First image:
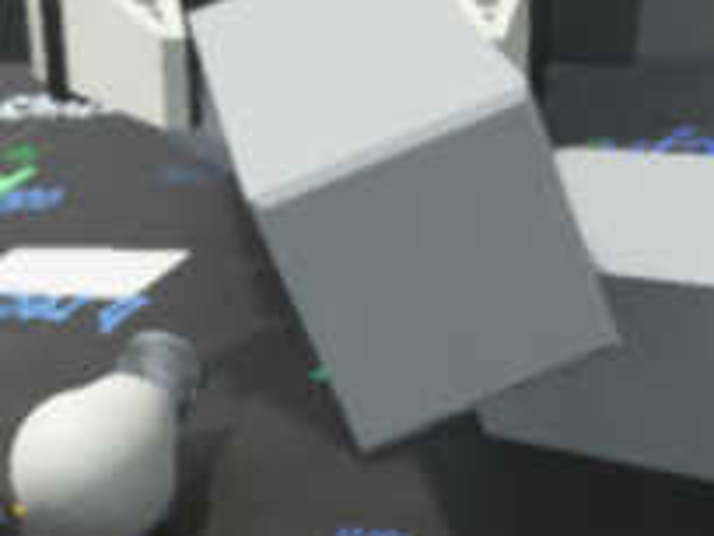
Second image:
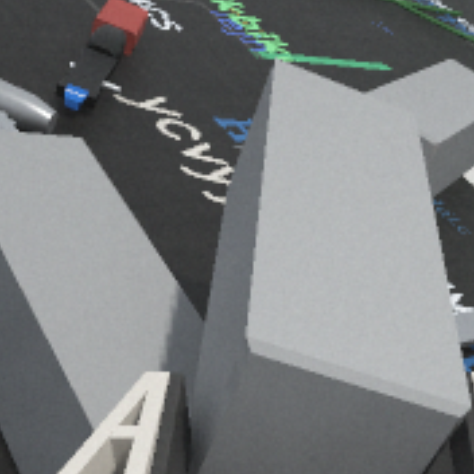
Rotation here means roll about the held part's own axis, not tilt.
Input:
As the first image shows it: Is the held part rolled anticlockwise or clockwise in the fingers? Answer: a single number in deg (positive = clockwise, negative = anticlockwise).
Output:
-22

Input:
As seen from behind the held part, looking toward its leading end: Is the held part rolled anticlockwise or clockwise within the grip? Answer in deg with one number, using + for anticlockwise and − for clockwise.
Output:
-22

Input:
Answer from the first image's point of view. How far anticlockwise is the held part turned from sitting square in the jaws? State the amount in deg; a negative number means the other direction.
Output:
+22

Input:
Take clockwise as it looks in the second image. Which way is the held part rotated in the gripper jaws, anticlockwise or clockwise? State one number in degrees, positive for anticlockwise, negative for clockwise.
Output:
-22
